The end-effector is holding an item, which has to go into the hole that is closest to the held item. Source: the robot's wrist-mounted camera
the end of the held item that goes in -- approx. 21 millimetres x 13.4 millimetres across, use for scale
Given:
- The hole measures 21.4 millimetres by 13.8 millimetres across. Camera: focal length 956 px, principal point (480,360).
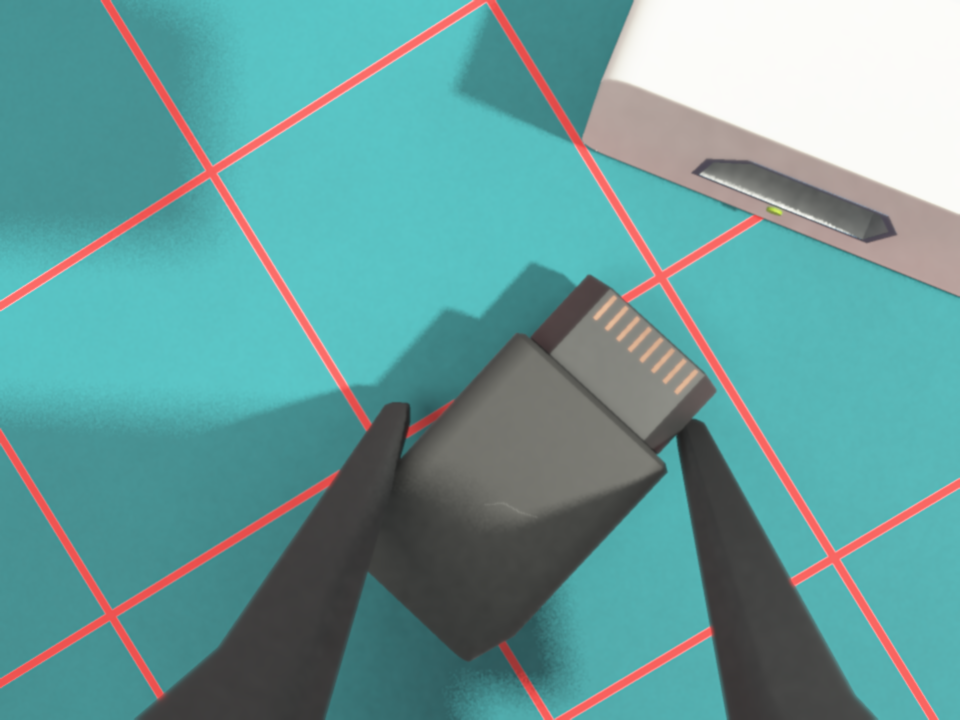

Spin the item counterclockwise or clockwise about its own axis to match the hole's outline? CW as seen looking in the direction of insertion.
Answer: Clockwise
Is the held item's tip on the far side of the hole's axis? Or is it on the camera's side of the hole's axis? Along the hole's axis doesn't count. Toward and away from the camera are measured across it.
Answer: Far side
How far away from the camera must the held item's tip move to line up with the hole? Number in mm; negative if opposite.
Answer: -3.8
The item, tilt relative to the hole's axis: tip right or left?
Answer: Right
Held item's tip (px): (652,331)
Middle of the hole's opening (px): (797,198)
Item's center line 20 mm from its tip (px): (541,451)
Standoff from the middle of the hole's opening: 20.2 mm
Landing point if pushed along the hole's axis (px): (715,177)
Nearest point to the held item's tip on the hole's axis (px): (730,360)
